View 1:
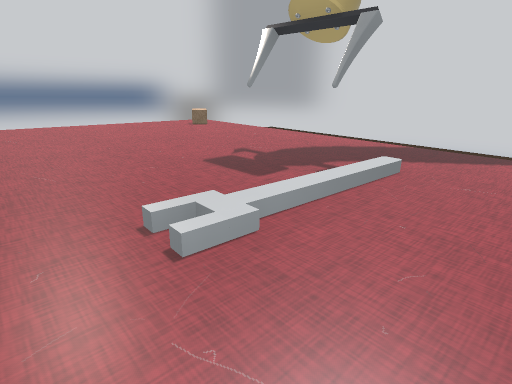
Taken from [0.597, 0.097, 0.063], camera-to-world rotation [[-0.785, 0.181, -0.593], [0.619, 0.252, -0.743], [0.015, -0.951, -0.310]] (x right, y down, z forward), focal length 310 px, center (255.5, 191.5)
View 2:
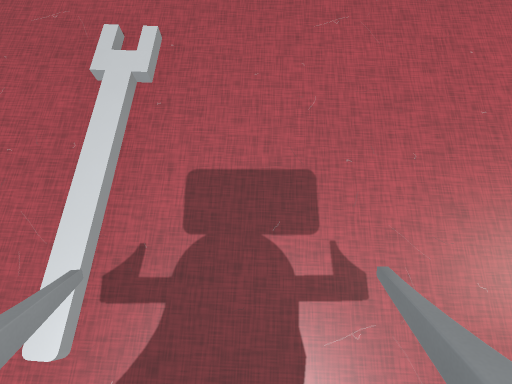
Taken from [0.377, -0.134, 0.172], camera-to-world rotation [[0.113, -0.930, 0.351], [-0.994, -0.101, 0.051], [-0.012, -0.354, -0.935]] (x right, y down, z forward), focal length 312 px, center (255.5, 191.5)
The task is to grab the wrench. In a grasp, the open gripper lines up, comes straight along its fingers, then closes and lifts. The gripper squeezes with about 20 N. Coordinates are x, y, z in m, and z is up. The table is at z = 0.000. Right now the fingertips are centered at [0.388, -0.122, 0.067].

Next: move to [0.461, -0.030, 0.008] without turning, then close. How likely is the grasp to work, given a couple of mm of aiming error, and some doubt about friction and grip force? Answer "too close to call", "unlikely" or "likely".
likely

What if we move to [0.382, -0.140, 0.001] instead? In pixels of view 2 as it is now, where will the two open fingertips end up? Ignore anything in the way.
[179, 303] and [367, 301]

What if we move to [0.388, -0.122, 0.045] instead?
[112, 280] and [357, 277]
